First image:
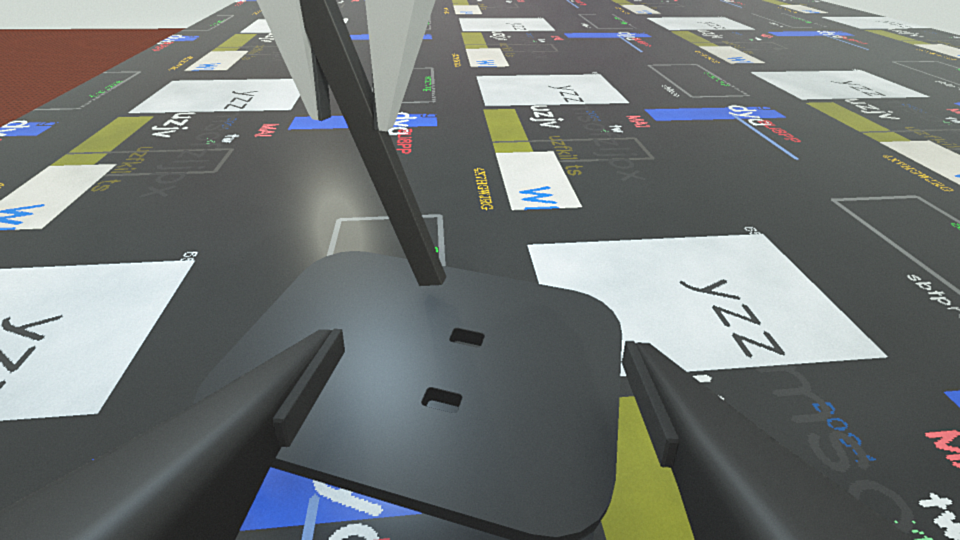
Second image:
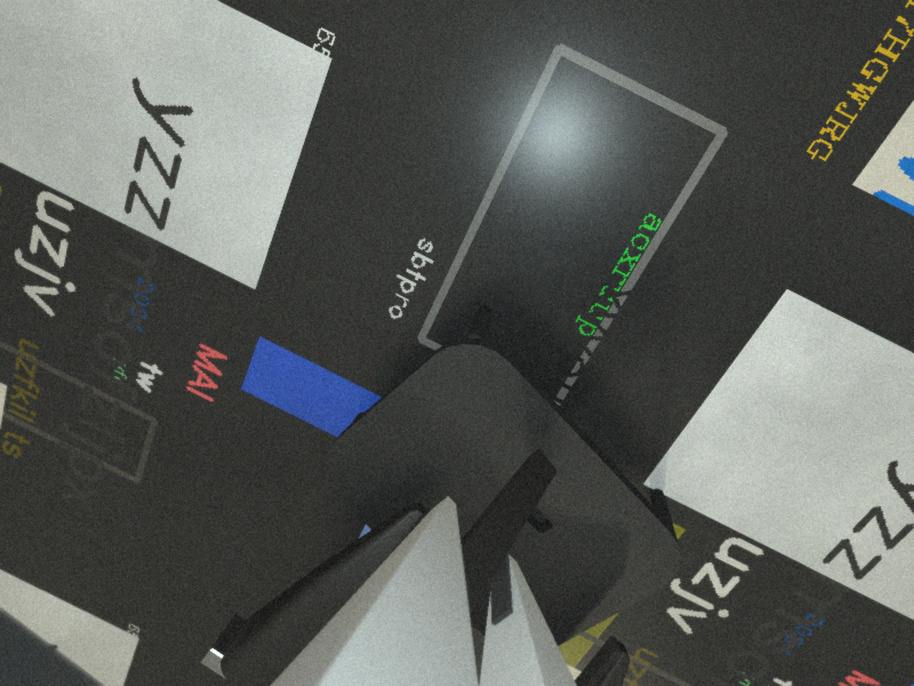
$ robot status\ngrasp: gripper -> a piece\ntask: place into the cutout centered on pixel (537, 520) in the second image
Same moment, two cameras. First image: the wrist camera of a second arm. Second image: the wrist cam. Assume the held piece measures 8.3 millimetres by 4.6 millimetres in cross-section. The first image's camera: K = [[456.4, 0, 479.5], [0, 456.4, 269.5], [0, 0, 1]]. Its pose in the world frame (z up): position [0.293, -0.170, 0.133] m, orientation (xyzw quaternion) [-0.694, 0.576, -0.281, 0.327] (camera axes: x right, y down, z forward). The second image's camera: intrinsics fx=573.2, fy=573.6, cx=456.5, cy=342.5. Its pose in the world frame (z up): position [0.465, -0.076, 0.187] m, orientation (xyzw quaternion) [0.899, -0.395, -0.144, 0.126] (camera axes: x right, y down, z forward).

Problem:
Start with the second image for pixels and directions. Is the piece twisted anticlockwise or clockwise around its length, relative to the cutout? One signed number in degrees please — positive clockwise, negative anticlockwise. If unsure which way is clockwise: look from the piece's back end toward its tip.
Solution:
0
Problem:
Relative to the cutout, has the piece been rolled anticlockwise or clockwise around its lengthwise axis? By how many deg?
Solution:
0 deg
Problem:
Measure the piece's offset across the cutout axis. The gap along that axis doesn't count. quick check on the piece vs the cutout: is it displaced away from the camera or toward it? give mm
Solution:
toward the camera, 23 mm
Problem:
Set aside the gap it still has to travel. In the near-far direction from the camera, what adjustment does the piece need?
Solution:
Move it farther from the camera.
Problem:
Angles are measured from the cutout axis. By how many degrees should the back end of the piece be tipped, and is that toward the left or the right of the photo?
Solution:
12°, toward the right.
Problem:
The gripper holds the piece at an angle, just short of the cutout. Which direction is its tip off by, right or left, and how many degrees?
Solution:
Right, 12 degrees
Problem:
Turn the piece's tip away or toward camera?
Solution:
toward
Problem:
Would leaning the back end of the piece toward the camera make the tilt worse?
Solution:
Yes
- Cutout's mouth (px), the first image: [467, 337]
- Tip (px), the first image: [432, 281]
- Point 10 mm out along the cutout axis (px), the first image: [466, 311]
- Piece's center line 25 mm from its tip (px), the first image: [403, 212]
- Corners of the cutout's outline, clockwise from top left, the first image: [454, 327], [485, 333], [480, 347], [448, 340]
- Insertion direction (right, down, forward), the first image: [-0.01, 0.78, 0.63]
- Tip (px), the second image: [542, 464]
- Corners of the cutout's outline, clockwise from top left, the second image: [520, 515], [534, 506], [554, 526], [540, 534]
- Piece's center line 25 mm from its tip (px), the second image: [520, 495]
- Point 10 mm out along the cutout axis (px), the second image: [536, 541]
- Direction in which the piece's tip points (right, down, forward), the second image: [0.36, -0.11, 0.93]
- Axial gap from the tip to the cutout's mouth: 0.004 m
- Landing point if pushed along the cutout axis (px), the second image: [543, 457]
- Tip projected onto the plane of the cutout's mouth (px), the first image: [433, 290]
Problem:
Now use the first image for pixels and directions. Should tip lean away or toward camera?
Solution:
away
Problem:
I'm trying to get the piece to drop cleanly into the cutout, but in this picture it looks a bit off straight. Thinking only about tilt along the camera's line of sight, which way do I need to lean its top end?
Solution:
Toward the camera
